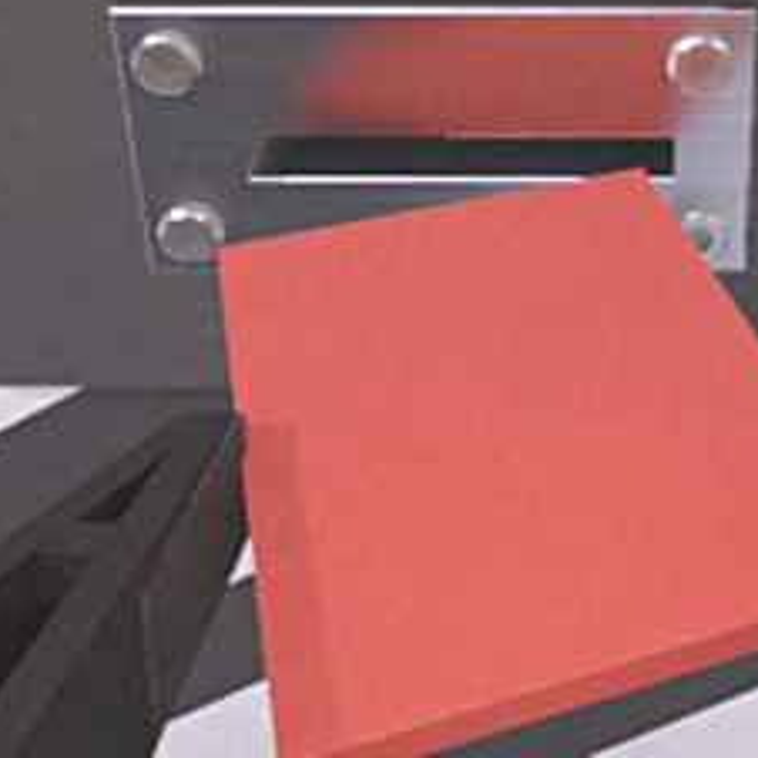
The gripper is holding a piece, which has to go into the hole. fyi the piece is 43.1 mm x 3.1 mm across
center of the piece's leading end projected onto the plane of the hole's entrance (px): (449, 179)
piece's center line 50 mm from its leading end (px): (592, 608)
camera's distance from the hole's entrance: 14.5 cm
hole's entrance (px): (461, 158)
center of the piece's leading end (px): (440, 218)

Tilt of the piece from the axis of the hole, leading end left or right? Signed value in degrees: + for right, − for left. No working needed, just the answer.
-19

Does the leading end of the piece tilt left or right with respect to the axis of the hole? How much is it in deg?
left, 19°
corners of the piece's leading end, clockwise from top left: (217, 247), (641, 166), (641, 191), (220, 273)

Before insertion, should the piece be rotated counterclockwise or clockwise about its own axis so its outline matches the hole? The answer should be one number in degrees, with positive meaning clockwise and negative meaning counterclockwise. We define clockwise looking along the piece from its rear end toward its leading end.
0
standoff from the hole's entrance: 7.3 mm
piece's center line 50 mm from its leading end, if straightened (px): (339, 638)

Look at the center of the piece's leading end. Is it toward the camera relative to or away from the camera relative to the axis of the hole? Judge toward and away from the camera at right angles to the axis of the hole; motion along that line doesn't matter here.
away
